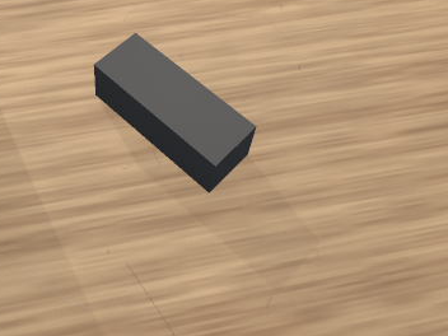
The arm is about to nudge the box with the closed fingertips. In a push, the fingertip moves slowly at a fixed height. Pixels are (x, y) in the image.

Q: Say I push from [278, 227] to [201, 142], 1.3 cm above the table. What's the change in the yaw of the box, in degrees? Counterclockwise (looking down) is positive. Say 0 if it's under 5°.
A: 0
